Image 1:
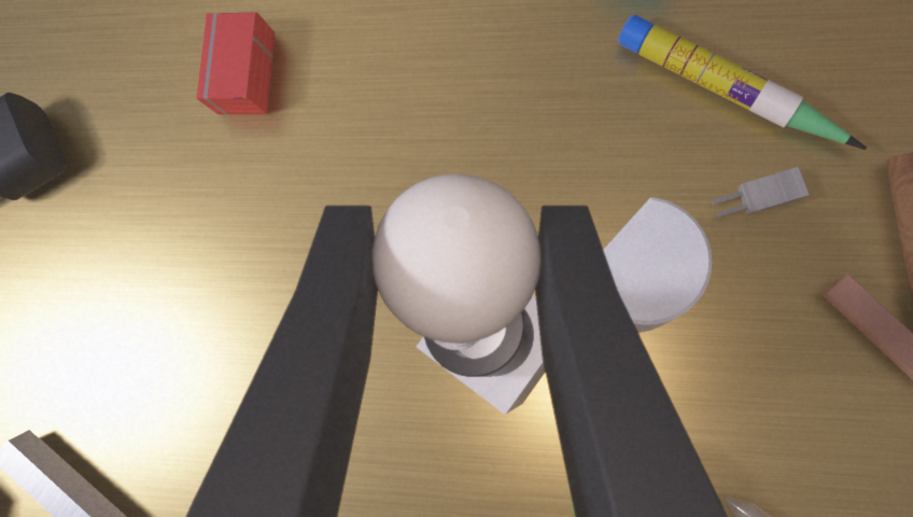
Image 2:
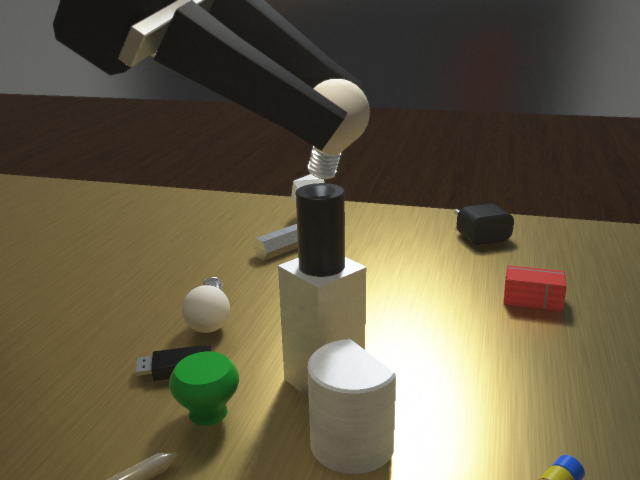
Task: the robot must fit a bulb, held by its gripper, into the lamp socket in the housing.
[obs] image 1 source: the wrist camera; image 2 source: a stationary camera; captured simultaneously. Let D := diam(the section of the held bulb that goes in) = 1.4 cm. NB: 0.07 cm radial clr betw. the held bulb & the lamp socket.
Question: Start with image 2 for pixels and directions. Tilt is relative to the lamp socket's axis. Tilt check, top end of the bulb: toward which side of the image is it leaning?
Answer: Right
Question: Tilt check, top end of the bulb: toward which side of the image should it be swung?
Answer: Left
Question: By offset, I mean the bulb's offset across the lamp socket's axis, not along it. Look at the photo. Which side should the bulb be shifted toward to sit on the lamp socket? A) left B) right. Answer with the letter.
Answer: A
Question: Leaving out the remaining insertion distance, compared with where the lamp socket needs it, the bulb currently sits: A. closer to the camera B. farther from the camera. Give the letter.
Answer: B
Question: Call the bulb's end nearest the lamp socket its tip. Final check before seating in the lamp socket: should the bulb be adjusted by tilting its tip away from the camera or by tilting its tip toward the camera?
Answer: It should be adjusted by tilting its tip 13° toward the camera.
